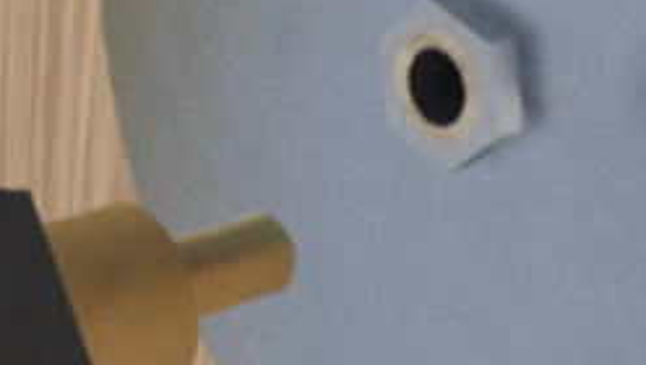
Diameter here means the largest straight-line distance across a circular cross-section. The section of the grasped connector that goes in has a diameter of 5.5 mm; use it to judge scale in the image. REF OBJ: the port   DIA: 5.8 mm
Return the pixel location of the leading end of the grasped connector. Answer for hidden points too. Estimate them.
(276, 249)

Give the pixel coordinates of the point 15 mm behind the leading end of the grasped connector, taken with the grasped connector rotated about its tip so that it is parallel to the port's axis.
(89, 318)

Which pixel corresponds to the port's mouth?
(436, 87)

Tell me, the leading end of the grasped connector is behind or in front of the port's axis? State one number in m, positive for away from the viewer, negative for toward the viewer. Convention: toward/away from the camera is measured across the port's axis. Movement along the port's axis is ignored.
-0.0005

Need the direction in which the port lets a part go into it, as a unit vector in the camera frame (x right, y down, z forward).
[0.85, -0.32, 0.41]

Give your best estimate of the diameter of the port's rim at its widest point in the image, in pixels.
82 px

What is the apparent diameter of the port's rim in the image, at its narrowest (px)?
56 px

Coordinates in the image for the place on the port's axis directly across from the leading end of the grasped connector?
(239, 154)

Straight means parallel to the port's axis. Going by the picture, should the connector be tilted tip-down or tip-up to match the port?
tip-up

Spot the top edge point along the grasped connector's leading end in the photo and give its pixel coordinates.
(267, 221)

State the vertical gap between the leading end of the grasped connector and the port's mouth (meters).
0.0176 m

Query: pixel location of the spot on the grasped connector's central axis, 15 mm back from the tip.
(88, 311)

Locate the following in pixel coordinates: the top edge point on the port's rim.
(423, 48)

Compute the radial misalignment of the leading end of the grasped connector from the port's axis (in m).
0.0067 m
